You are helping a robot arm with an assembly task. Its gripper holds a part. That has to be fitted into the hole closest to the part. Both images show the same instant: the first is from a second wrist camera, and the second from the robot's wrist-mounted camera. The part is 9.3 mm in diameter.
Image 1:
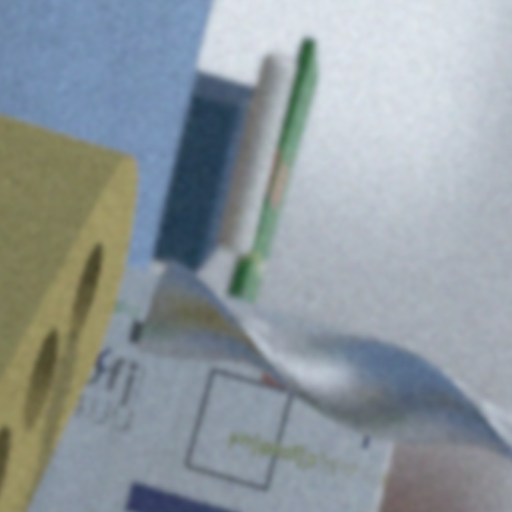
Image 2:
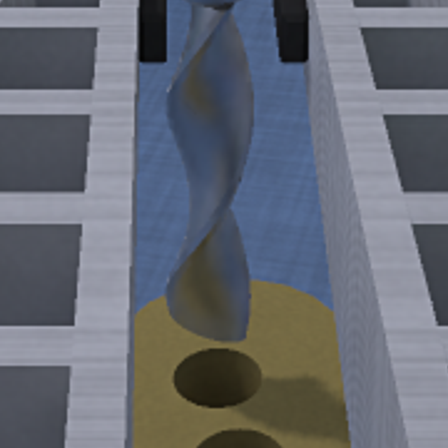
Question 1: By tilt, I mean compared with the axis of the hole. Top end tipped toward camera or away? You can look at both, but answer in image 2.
toward

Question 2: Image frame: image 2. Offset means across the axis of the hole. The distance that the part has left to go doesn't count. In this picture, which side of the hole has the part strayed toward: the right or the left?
It has strayed toward the left.

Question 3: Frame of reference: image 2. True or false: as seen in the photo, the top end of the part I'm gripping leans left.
False
